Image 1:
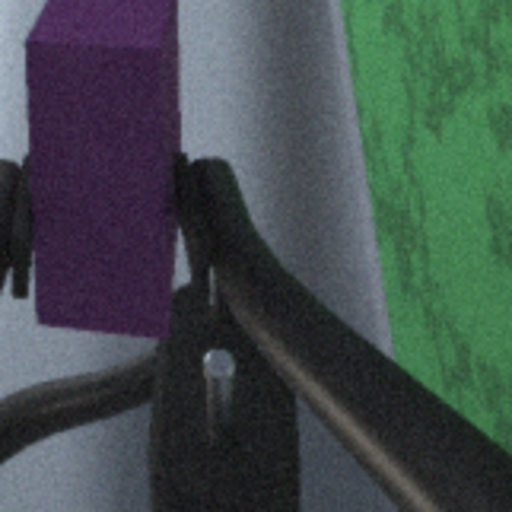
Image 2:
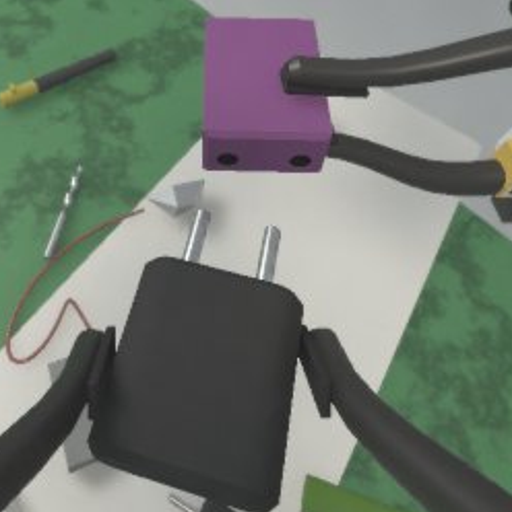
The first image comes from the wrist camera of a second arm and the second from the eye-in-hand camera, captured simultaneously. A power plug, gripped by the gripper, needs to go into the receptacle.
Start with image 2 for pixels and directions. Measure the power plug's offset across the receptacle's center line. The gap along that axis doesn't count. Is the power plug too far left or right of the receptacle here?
left

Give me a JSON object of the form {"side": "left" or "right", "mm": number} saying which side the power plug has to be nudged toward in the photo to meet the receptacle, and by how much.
{"side": "right", "mm": 7.5}

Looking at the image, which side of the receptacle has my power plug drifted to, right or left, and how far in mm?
Left, 7.5 mm

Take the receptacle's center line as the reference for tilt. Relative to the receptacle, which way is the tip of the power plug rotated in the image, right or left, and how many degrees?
Right, 13 degrees

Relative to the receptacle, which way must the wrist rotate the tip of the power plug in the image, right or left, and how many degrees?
Left, 13 degrees

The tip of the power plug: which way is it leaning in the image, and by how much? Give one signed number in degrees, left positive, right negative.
-13°

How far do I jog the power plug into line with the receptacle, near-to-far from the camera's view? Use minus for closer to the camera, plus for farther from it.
-13.1 mm

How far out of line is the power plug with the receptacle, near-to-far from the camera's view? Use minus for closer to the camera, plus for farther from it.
+13.1 mm
